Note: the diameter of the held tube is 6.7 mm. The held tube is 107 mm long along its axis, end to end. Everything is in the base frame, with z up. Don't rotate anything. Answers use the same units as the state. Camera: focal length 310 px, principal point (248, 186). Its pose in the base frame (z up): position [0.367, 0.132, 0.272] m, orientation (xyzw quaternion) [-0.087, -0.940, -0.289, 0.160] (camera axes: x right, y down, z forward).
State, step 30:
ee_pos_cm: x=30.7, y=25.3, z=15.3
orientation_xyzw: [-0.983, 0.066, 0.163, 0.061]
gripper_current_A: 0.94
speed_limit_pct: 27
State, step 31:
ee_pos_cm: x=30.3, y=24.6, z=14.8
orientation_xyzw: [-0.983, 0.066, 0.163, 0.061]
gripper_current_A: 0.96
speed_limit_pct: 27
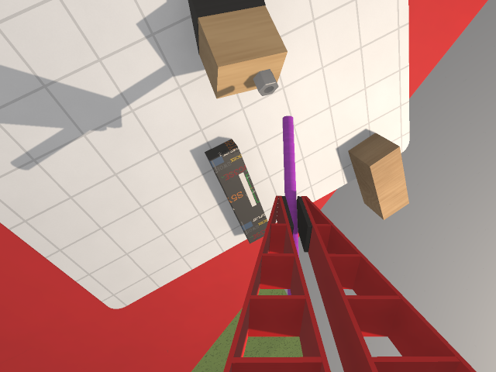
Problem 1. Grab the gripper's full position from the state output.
x=30.3, y=24.6, z=14.8

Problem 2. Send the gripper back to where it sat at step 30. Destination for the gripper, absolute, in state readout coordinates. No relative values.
x=30.7, y=25.3, z=15.3
